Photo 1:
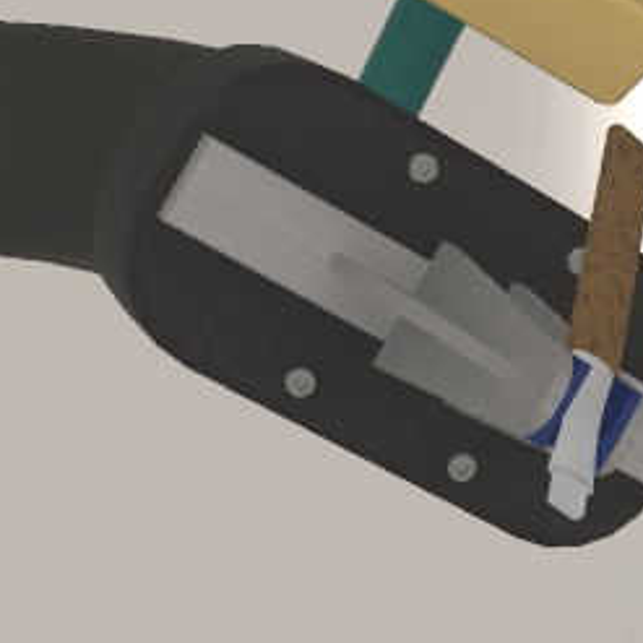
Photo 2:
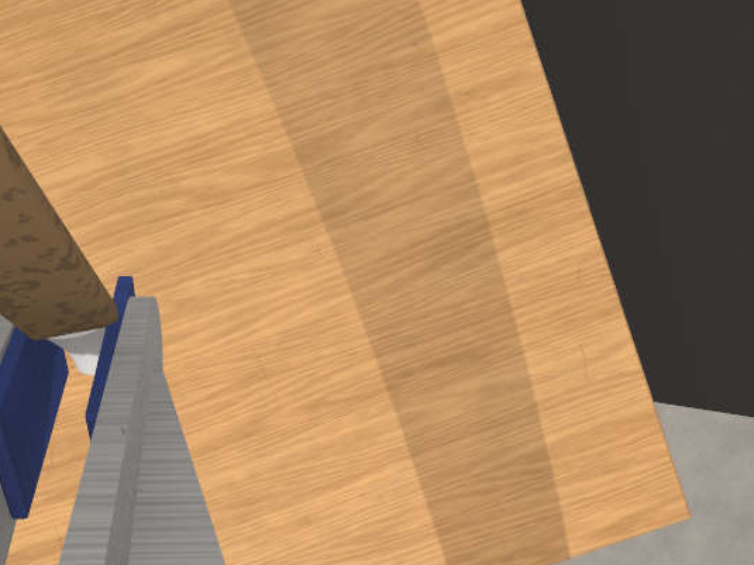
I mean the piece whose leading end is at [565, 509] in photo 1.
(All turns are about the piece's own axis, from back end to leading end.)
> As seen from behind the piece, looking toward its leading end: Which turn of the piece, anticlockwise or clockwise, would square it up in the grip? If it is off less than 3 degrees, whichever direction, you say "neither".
clockwise
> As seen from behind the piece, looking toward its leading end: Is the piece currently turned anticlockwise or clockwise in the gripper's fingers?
anticlockwise
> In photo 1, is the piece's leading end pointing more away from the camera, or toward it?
toward
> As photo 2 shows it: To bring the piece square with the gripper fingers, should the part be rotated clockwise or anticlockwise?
clockwise
